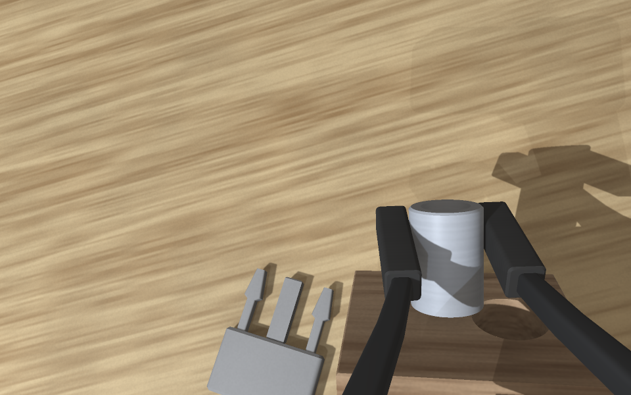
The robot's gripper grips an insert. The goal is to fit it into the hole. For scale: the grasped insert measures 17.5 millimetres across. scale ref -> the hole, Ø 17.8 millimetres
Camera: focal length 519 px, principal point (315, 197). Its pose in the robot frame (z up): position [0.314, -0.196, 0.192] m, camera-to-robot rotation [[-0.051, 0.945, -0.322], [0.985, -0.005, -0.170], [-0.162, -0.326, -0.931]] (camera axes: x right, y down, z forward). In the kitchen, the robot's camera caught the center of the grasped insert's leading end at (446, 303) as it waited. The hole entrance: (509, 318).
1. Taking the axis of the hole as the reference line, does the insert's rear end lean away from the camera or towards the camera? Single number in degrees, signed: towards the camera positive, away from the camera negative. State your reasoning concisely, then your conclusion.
Leading end at (446, 303)
20 mm back along its center line: (445, 224)
If it were straight, that would be at (448, 229)
The difference has a component of 5.6 px away from the camera
At about 1.69 px/mm, that's 5.6 / 1.69 = 3.3 mm
Its rear end leans asin(3.3 / 20) = 9° that way, so its leading end points towards the camera
=> -9
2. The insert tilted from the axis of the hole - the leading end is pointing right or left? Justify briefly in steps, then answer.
Leading end at (446, 303)
20 mm back along its center line: (445, 224)
If it were straight, that would be at (448, 229)
The difference has a component of 4.0 px left
At about 4.32 px/mm, that's 4.0 / 4.32 = 0.9 mm
Its rear end leans asin(0.9 / 20) = 3° that way, so its leading end points right
=> right
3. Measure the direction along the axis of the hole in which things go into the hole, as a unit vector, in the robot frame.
[0.77, 0.00, -0.63]
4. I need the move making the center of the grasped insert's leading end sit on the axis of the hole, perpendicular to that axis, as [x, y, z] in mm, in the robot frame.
[1.3, 14.7, 1.6]
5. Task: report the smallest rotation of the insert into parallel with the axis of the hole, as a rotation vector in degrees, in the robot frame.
[-1, 10, -1]
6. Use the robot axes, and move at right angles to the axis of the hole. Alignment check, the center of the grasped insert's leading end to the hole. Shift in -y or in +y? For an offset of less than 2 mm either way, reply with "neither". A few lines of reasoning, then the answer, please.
Move right ≈ 14.9 mm, along [0.10, 0.99, 0.12]
Move away from the camera ≈ 0.2 mm, along [-0.63, 0.15, -0.76]
y: 14.9 × 0.99 + 0.2 × 0.15 = 14.8 mm
=> +y
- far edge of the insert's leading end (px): (449, 291)
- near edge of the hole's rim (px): (510, 339)
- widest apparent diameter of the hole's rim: 79 px
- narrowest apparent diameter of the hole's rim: 40 px
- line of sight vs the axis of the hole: 58°
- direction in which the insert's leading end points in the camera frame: [0.06, 0.98, 0.17]
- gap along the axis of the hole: 2.4 mm
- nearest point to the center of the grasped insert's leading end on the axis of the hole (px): (510, 309)
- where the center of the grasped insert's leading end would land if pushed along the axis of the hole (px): (446, 311)
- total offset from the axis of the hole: 14.9 mm
